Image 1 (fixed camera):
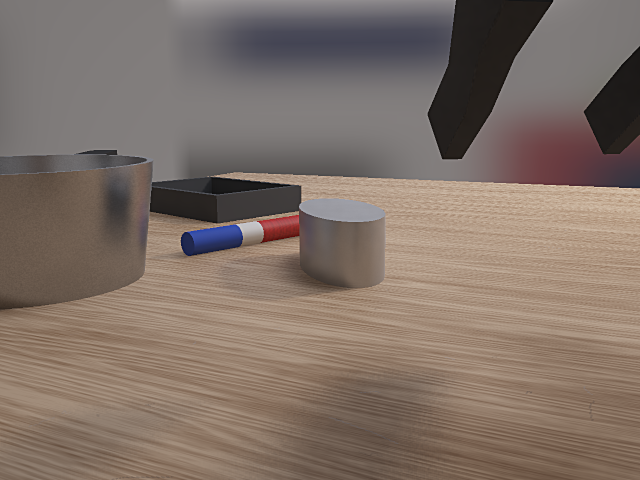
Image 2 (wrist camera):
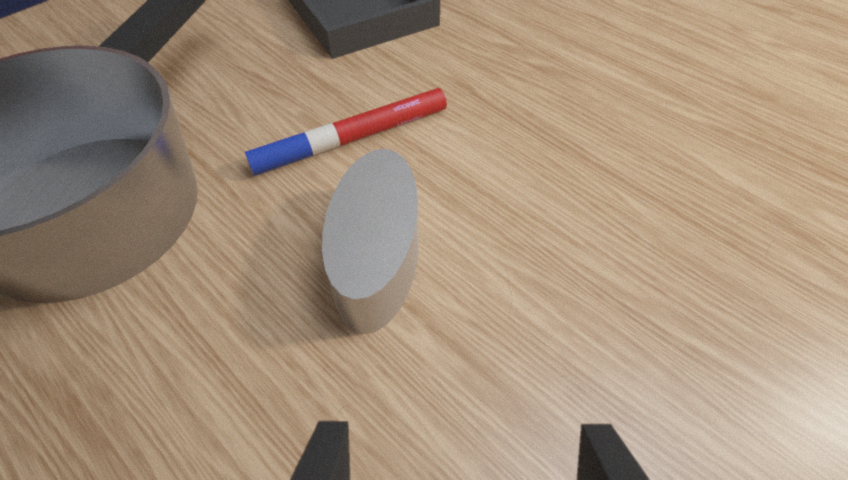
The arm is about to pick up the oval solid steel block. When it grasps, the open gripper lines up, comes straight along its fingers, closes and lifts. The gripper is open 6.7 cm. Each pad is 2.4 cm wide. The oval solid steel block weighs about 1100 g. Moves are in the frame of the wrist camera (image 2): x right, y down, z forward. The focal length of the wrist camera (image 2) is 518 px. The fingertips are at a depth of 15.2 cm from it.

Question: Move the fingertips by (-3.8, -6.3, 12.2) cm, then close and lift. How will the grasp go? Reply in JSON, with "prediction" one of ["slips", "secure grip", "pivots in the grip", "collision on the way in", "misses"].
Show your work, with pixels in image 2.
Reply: Open fingertips: (311, 240) and (437, 241)
Their height above the table: 2.4 cm
Way in: clear.
The fingers overlap it by 3.3 cm from their tips.
Width at the pads: 4.7 cm
Once gripped, the pads press on it head-on.
Weight: about 1100 g
Center of mass: (374, 236)
The pads can hold that.
Answer: {"prediction": "secure grip"}
